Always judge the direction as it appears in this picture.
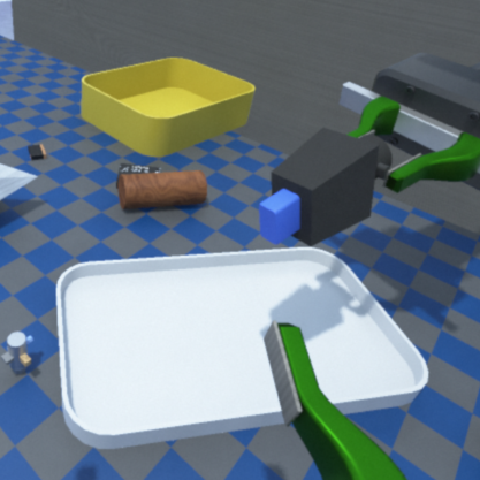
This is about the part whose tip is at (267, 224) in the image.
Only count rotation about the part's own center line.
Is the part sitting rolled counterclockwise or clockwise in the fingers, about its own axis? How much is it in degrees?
9° counterclockwise
